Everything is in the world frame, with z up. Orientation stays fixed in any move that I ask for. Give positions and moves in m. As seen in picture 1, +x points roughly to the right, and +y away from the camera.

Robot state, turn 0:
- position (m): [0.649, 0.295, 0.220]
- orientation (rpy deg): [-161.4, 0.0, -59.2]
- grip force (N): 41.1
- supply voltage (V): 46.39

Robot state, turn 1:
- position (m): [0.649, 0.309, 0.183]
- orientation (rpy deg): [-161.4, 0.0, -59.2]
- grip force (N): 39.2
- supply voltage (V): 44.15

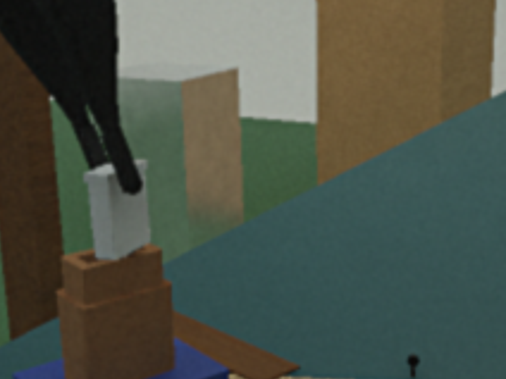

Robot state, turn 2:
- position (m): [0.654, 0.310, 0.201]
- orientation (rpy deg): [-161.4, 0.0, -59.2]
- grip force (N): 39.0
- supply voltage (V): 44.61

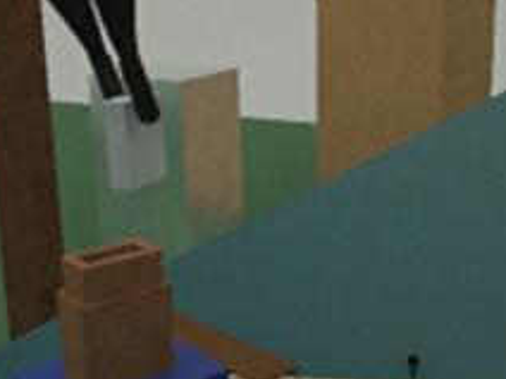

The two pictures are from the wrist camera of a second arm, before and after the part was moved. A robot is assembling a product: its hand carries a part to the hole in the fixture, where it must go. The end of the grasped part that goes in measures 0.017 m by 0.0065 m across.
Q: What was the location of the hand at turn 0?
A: [0.649, 0.295, 0.220]

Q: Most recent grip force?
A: 39.0 N
